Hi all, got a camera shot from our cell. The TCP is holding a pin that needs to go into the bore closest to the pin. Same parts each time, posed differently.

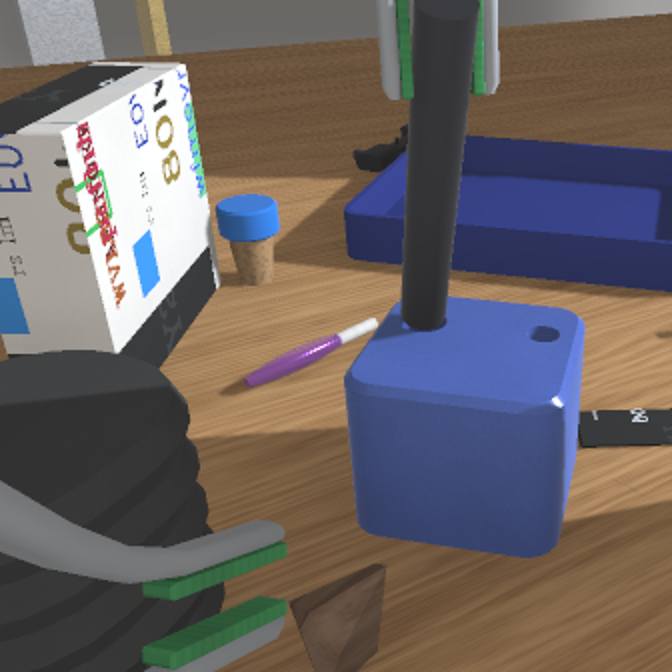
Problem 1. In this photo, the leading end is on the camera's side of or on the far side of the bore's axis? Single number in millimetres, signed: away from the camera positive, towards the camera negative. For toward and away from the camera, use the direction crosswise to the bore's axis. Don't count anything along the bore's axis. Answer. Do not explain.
0.0
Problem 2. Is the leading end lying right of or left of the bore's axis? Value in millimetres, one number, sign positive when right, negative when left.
-0.1
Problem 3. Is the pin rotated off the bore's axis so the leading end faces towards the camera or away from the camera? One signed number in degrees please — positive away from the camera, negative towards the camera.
24
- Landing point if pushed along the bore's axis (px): (423, 321)

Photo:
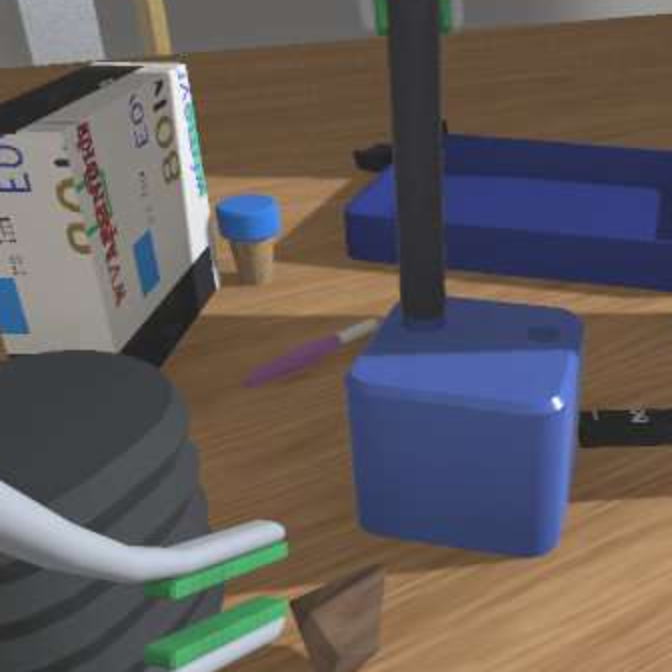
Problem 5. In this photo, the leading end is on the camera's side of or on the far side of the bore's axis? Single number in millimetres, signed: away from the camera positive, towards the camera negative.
0.0
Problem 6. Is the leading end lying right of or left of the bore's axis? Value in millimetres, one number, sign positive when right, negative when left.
0.0
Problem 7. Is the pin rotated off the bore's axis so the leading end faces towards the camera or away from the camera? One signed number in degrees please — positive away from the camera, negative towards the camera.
0
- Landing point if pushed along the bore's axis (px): (423, 321)

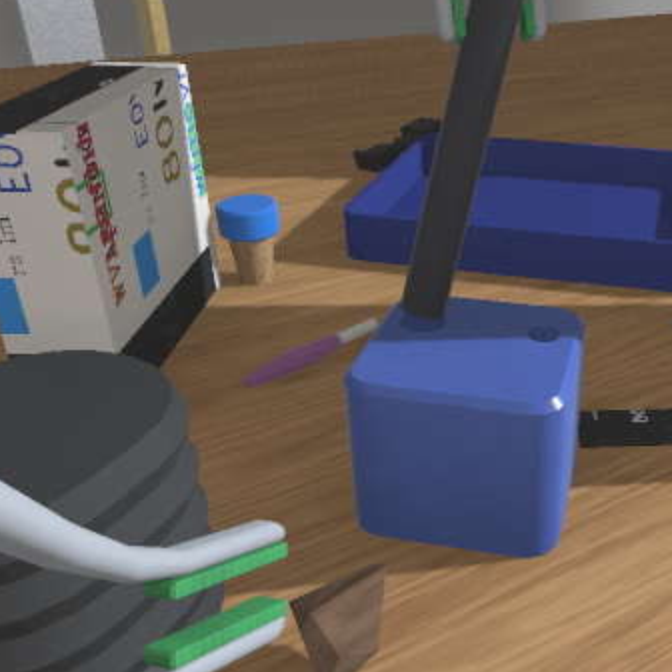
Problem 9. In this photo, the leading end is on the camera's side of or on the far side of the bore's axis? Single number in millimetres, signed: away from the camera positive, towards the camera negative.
0.1
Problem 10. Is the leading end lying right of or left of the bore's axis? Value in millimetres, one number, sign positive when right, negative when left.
-0.2
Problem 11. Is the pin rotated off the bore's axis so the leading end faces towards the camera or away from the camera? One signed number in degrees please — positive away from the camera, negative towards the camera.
-4
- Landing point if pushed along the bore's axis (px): (422, 321)

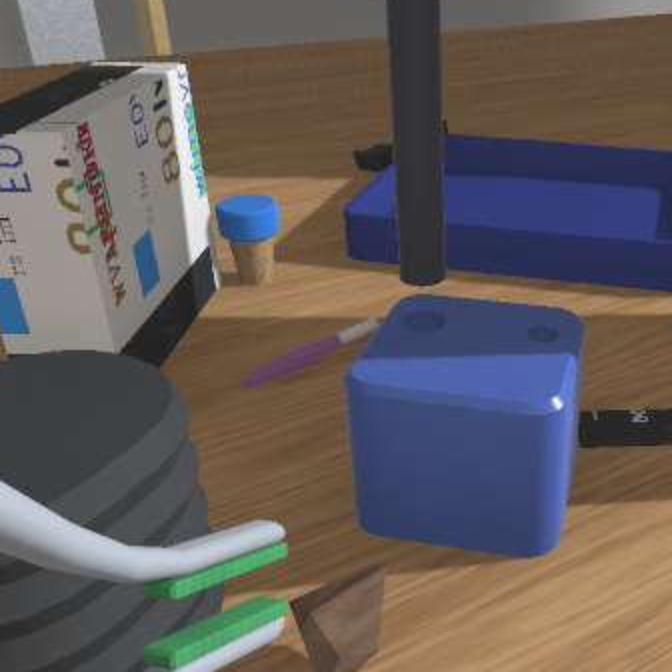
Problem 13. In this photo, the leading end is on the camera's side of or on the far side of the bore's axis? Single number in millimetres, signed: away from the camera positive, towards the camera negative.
0.0
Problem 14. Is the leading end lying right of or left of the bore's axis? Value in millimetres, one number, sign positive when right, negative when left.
0.1
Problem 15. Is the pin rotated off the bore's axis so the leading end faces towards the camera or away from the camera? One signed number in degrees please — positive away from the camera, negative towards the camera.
0
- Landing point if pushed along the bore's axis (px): (424, 321)

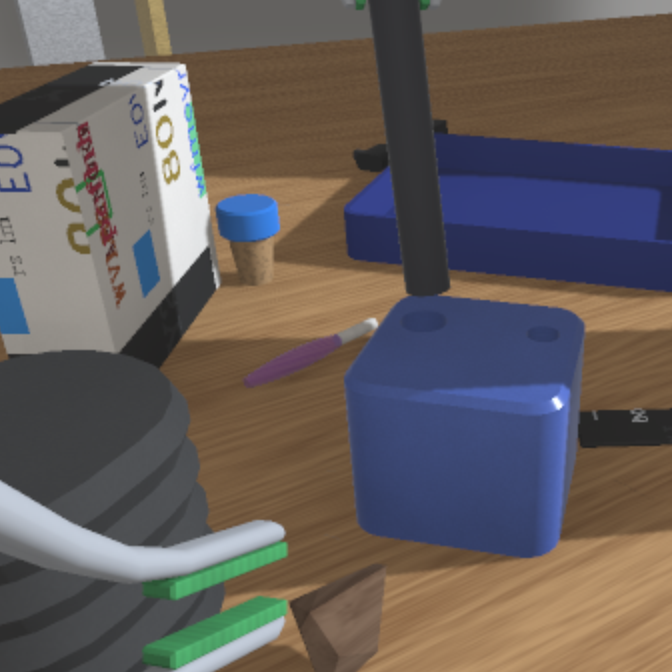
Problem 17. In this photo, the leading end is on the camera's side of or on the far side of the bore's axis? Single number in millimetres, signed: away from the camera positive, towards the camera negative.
3.7
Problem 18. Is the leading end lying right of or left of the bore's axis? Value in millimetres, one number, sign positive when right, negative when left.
1.4
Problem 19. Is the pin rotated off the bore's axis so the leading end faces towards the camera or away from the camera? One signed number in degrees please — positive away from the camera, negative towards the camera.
-8
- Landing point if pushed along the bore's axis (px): (429, 314)

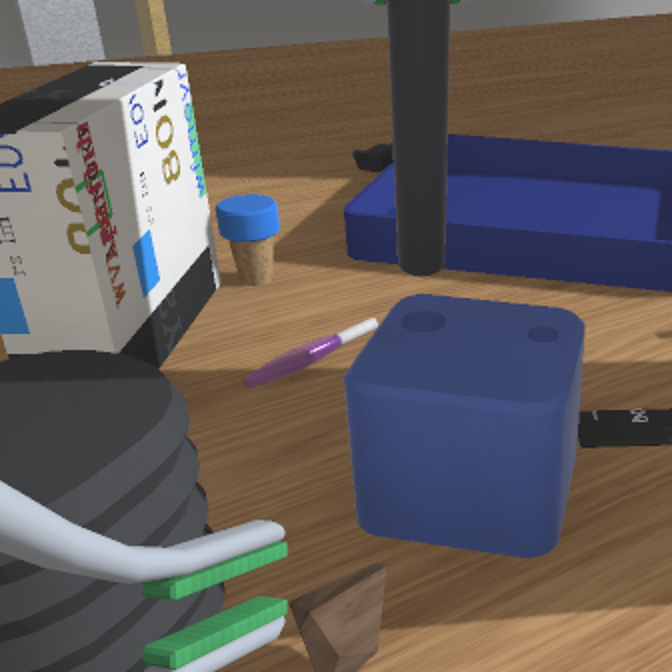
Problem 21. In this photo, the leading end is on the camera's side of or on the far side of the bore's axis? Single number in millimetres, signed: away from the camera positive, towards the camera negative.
-2.3
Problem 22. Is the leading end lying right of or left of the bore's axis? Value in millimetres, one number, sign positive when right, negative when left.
0.0
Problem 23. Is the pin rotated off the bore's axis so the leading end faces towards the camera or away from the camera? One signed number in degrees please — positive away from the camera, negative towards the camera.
22
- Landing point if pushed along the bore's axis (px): (423, 325)

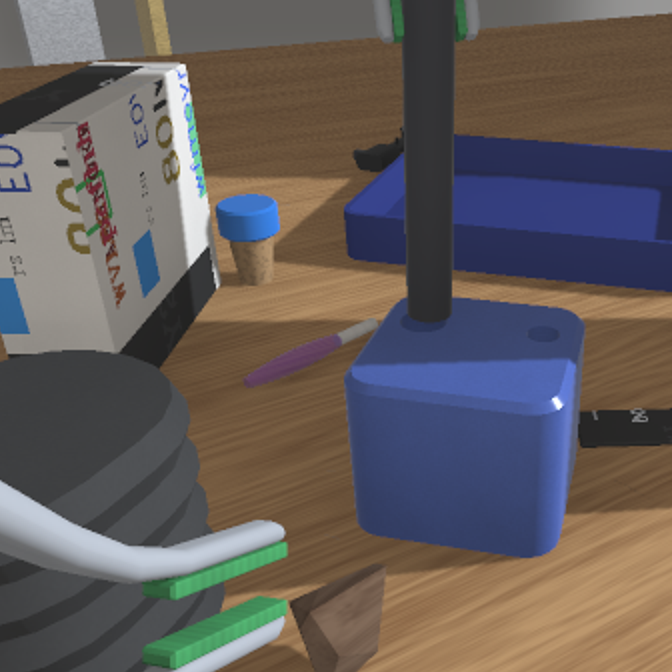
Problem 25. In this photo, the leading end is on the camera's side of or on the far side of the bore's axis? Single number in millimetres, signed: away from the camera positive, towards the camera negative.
1.1
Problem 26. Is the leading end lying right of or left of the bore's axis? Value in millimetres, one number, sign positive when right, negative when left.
1.5
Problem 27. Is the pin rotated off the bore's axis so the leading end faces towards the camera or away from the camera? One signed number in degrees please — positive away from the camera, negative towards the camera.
2
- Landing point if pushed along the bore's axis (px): (429, 318)

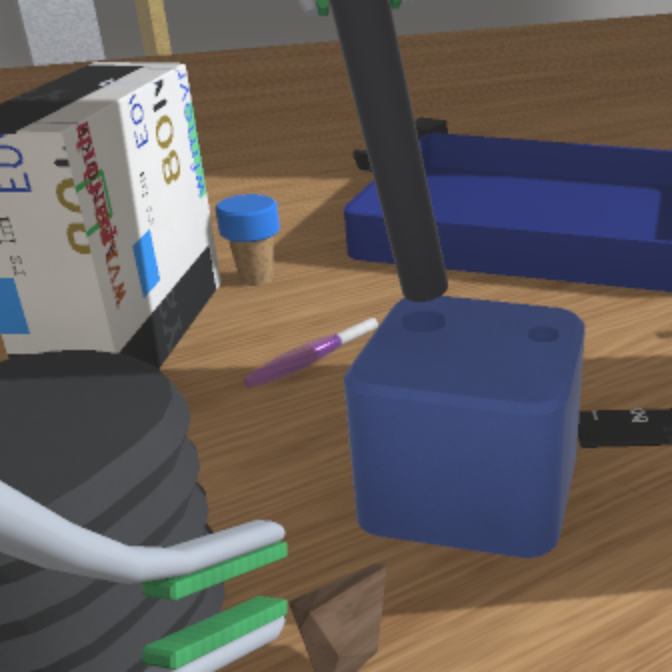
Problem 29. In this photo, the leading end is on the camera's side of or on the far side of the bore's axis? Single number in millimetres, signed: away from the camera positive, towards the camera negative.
-3.9
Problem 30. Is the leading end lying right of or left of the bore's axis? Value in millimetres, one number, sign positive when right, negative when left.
0.7
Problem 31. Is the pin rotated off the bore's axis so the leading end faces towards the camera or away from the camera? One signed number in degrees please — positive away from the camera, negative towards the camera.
8
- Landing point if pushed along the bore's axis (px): (426, 328)
